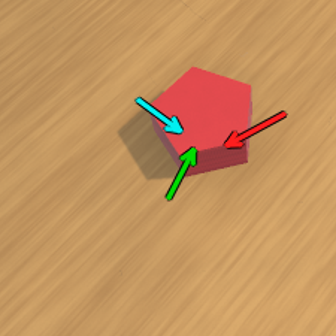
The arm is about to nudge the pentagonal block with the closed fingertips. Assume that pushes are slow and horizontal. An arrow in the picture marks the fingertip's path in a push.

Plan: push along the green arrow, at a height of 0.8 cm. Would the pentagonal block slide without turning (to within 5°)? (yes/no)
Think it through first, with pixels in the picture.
The push goes from [168, 197] to [193, 150].
In the picture, it goes mostly up.
The center of mass is at [205, 122]. Projected to the push's height, it's at [206, 126].
The push's line passes through the center of mass.
Pushing up, through the center of mass, slides it with almost no turn.
Answer: yes
